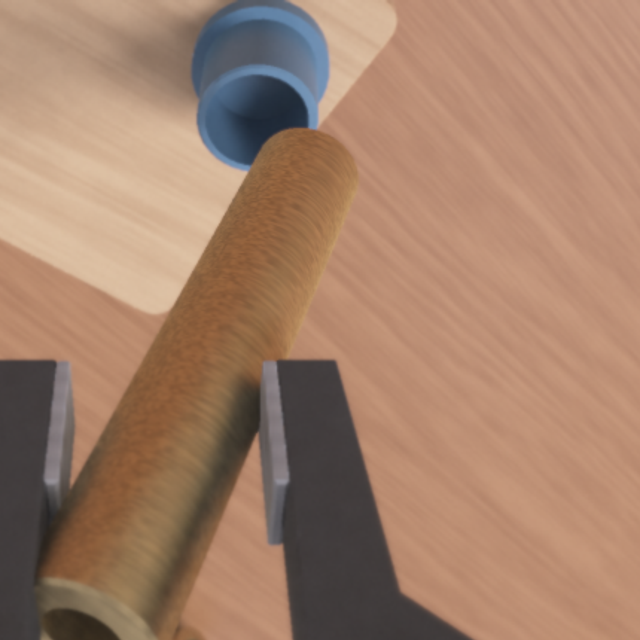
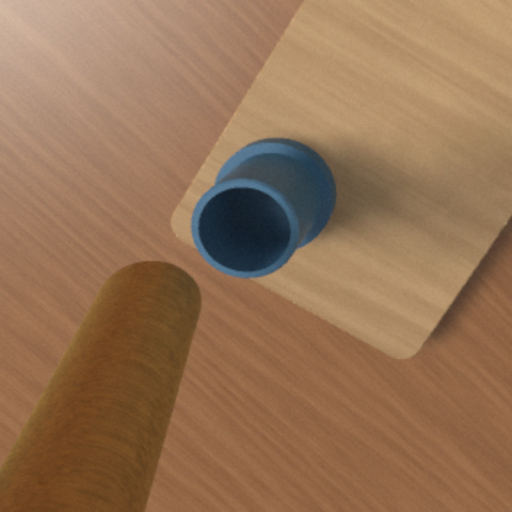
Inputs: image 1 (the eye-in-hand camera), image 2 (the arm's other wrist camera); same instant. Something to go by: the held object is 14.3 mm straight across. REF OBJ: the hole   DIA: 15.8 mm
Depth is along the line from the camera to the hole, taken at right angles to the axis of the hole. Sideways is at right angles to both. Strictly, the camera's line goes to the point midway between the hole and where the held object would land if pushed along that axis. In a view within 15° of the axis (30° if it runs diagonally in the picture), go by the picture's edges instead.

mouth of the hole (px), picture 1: [256, 121]
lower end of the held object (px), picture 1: [306, 175]
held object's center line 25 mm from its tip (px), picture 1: [253, 283]
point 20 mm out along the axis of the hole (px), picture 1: [252, 195]
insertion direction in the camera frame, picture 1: [0.09, -0.67, 0.74]
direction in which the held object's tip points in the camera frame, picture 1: [0.34, -0.63, 0.70]
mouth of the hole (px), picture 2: [244, 230]
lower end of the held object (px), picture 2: [149, 305]
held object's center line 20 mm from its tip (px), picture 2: [118, 379]
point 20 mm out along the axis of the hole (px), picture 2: [197, 281]
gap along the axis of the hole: 20 mm
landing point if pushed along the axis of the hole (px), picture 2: [203, 249]
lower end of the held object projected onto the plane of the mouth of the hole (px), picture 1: [306, 101]

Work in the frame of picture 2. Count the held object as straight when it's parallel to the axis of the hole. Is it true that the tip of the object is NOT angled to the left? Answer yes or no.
no

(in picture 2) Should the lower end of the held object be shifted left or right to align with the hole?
right

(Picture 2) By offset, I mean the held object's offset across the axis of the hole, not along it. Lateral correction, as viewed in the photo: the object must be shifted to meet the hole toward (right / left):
Right

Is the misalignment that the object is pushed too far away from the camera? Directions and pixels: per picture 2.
Yes

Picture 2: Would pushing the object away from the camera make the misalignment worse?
Yes

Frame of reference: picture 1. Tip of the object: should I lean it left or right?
Left.

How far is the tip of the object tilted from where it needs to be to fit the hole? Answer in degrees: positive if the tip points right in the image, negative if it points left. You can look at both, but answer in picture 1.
+15°
